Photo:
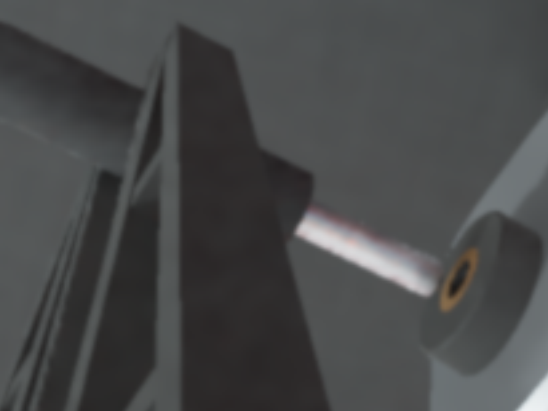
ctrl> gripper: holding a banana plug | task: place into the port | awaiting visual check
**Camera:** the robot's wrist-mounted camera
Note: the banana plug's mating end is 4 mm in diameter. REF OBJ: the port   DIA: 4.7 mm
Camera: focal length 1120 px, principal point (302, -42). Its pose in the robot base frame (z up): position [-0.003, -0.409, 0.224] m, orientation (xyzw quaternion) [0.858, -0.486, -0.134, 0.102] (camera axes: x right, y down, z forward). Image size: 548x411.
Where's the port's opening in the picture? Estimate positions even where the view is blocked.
(459, 279)

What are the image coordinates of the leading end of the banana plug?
(436, 280)

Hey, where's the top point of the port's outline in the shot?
(469, 260)

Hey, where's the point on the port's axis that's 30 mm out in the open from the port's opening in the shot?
(217, 140)

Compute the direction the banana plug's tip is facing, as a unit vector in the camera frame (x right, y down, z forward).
[0.86, 0.46, 0.21]

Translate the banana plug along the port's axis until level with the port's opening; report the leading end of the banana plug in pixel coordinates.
(450, 288)

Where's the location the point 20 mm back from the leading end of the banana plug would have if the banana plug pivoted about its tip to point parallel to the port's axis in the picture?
(277, 188)

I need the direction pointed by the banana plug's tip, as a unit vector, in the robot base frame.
[-0.02, -0.99, -0.17]

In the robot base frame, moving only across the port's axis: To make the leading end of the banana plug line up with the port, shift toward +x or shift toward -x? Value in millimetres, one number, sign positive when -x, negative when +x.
-1.8

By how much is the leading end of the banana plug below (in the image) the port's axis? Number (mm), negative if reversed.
1.3

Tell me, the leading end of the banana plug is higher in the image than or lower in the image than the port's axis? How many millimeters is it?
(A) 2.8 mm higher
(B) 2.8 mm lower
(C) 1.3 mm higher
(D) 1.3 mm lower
D

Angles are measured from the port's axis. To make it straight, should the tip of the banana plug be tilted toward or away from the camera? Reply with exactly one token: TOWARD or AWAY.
TOWARD

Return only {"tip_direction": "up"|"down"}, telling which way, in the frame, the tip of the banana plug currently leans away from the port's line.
{"tip_direction": "up"}

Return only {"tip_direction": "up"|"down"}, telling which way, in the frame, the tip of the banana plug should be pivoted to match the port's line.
{"tip_direction": "down"}

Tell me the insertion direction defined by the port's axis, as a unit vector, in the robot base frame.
[0.00, -1.00, 0.00]

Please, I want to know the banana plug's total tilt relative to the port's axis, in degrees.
10
